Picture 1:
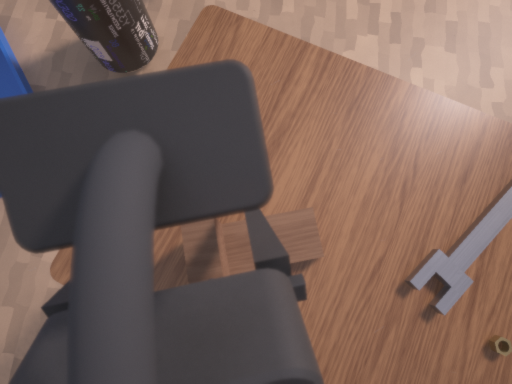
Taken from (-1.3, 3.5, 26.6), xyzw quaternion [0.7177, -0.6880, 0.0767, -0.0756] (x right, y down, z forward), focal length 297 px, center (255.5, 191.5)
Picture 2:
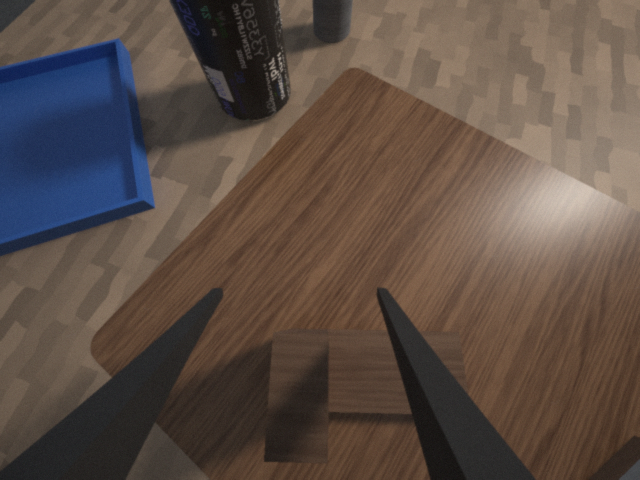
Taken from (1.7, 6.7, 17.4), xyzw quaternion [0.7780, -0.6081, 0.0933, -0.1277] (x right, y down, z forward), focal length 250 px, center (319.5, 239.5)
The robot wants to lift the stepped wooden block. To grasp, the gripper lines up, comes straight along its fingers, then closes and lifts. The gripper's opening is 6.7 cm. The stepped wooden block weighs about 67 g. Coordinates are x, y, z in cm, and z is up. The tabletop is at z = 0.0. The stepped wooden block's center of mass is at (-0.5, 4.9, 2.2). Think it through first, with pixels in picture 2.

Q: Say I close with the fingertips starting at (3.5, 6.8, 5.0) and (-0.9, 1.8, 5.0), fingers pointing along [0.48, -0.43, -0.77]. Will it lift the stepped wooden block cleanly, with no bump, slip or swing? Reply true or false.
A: Open fingertips: (329, 283) and (420, 413)
Their height above the table: 5.0 cm
Way in: clear.
The fingers overlap it by 2.4 cm from their tips.
They meet a corner or a slope.
That's too steep for friction to hold.
Answer: false
